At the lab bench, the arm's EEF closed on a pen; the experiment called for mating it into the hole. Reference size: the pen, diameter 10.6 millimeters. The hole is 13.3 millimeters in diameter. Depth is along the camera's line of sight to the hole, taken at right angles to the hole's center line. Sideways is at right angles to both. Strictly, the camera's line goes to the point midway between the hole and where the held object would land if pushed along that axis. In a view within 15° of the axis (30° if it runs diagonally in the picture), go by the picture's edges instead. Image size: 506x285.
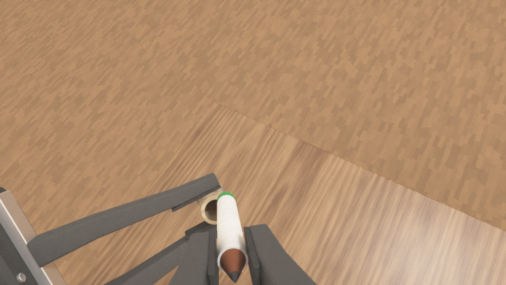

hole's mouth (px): [215, 210]
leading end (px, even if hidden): [226, 200]
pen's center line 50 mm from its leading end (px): [229, 229]
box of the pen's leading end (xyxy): [218, 192, 233, 207]
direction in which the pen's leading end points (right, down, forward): [-0.11, -0.10, 0.99]
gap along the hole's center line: 0.9 mm
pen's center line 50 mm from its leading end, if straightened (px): [241, 227]
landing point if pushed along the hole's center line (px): [225, 199]
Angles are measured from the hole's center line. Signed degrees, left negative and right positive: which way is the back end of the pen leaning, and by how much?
-6.0°
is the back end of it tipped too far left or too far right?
left
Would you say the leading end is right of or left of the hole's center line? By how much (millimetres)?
right, 7.9 mm
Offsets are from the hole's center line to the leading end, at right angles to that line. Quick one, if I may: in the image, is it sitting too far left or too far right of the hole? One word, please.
right
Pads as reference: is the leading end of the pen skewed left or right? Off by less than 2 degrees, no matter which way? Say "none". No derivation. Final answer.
none
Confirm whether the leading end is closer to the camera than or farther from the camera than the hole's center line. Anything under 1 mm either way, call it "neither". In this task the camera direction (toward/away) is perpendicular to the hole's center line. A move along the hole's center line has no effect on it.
closer
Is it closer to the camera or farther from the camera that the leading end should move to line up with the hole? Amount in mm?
farther, 3.2 mm
